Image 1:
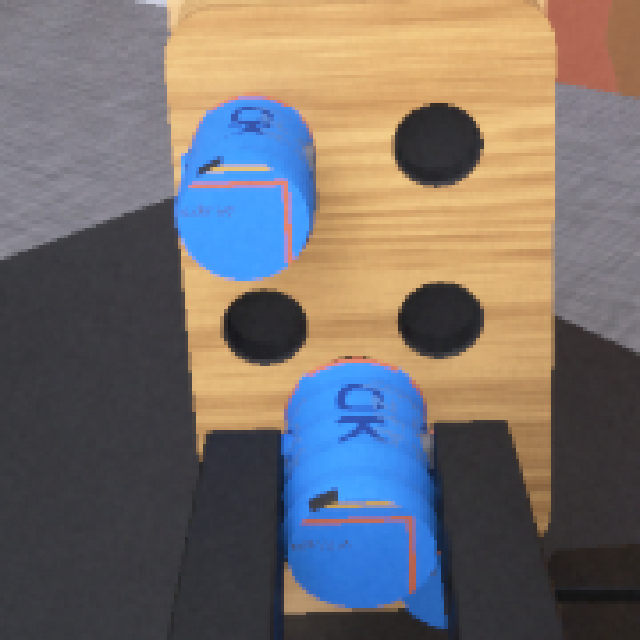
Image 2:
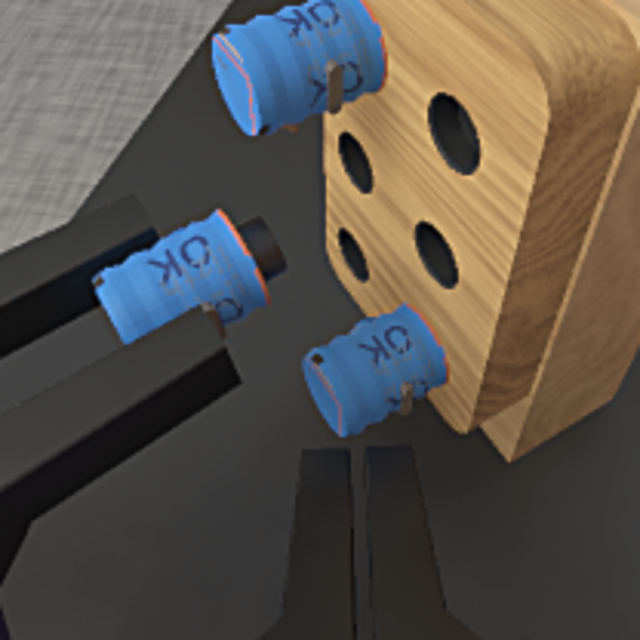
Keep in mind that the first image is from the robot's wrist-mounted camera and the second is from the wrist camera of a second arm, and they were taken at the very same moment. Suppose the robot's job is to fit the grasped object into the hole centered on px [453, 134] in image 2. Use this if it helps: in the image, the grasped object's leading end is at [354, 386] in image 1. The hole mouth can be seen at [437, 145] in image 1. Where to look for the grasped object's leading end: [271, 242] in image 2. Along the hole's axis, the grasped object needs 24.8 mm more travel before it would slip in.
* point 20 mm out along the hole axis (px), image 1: [450, 204]
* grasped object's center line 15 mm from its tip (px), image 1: [358, 470]
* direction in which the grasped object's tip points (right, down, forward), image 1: [-0.02, -0.43, 0.90]
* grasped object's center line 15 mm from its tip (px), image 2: [191, 286]
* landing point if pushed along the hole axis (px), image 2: [394, 187]
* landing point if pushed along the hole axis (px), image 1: [351, 294]
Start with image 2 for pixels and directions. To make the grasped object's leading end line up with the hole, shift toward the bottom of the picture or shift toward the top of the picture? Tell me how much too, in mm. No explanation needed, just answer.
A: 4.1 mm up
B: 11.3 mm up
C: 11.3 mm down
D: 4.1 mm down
A
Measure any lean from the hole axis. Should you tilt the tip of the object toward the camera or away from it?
away
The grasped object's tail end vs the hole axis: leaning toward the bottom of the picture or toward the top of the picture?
down
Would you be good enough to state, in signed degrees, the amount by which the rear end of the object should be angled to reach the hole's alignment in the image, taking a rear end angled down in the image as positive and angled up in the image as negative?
-4.9°
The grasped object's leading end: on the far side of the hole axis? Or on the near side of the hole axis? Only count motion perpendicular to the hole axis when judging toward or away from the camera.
far side
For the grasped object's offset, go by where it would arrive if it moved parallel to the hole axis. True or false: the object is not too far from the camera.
False
